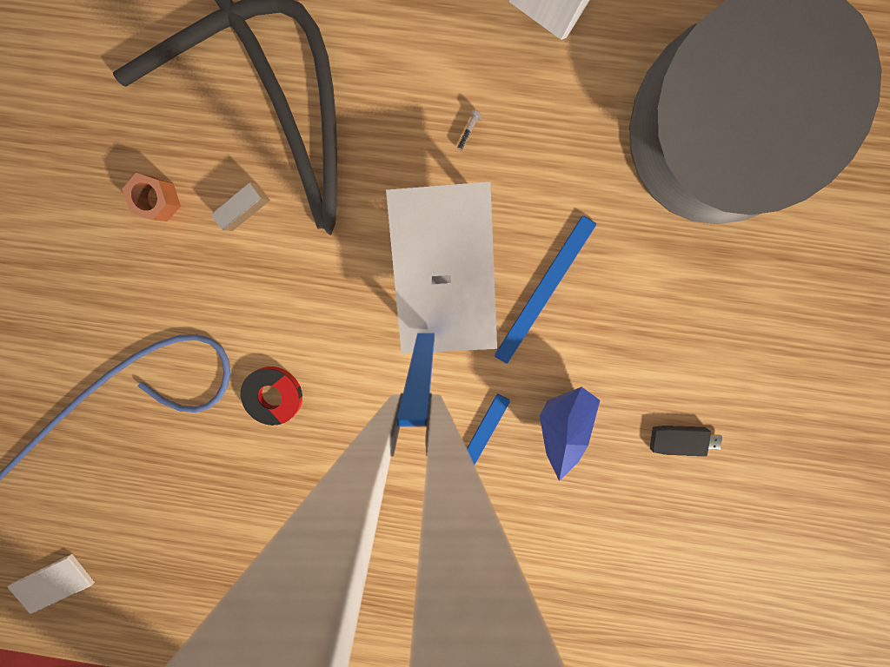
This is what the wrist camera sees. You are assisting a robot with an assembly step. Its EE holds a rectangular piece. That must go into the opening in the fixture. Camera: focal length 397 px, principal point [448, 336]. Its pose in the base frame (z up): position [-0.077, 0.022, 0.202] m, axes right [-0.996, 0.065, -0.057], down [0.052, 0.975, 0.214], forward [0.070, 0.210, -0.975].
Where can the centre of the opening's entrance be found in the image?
[441, 279]
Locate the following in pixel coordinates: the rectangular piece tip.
[426, 335]
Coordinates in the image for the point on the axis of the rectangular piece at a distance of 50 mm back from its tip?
[419, 377]
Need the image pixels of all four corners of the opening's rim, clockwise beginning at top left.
[431, 276], [450, 275], [451, 283], [431, 284]
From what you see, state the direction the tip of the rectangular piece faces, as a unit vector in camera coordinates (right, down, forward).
[-0.01, -0.28, 0.96]
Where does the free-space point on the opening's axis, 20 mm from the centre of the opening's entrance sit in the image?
[437, 283]
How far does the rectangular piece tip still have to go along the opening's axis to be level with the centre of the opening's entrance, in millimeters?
Hard to tell when looking along the axis: about 0 to 7 mm. A side view would settle it.
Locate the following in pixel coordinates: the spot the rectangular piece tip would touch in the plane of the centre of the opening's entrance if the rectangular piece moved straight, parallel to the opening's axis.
[426, 334]
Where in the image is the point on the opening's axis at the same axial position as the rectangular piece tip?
[440, 280]
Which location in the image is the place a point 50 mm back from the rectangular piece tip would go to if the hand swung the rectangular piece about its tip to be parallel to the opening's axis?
[409, 367]
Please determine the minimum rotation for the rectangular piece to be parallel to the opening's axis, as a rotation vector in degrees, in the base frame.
[4, 4, 0]
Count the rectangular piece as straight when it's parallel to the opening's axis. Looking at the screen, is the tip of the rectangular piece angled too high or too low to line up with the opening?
Too high
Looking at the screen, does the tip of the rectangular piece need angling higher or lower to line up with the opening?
Lower
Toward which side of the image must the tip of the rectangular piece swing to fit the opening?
Right
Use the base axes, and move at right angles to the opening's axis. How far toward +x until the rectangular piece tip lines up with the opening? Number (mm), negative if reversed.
-8.4
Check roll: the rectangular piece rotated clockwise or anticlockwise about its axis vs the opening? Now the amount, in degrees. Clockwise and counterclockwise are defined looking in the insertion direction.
Clockwise, 4.0°
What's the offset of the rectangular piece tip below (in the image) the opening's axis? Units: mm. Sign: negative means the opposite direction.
25.0
